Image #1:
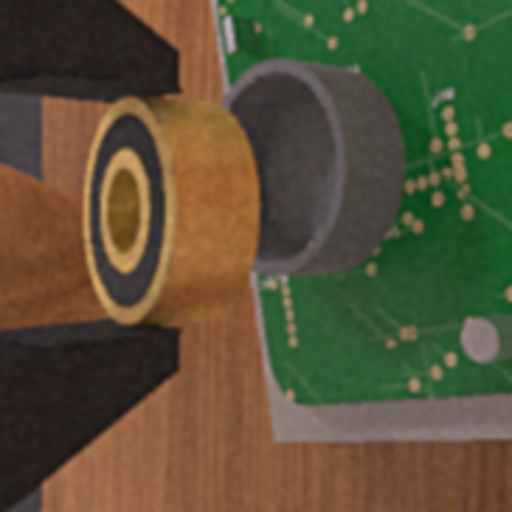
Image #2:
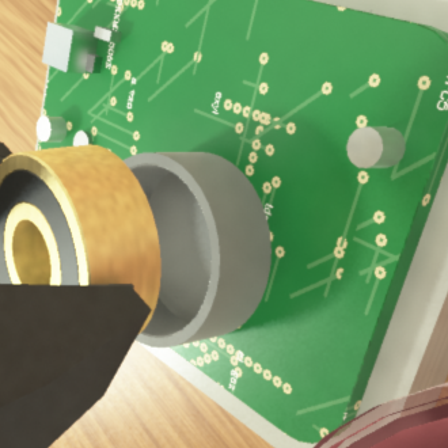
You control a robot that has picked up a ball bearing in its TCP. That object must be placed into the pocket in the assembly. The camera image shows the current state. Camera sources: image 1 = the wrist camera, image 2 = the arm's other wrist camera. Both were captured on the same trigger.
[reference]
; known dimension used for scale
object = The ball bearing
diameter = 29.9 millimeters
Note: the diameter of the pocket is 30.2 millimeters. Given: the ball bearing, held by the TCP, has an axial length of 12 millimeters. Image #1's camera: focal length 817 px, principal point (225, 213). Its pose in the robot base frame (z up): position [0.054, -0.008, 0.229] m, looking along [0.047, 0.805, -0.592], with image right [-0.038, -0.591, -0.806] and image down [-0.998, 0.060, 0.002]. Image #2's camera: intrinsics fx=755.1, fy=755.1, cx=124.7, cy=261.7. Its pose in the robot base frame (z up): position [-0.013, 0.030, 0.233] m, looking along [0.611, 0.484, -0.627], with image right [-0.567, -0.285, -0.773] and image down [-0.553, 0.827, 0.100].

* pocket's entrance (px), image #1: (268, 168)
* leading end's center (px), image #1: (201, 211)
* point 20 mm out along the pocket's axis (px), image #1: (161, 164)
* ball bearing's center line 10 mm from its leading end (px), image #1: (133, 210)
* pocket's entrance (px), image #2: (148, 251)
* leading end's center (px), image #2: (98, 245)
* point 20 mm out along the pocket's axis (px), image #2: (53, 262)
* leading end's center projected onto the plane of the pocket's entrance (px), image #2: (188, 235)
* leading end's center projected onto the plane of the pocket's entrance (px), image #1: (303, 211)
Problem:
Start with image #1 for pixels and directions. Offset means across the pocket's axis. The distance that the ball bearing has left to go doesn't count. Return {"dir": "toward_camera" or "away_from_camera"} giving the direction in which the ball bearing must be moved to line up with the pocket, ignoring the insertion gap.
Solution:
{"dir": "away_from_camera"}
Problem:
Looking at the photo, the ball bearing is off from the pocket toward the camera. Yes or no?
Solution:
Yes
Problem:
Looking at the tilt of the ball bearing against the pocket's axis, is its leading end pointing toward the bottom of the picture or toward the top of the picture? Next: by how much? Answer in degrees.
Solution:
0°
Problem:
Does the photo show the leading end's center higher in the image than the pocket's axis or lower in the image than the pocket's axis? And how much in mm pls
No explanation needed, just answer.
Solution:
6.5 mm lower
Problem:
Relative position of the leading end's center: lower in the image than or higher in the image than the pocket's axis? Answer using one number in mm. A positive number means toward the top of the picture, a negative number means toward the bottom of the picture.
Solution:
-6.5
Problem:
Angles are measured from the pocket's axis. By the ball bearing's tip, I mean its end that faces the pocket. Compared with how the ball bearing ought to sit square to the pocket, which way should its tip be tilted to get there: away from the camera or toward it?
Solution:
Away from the camera
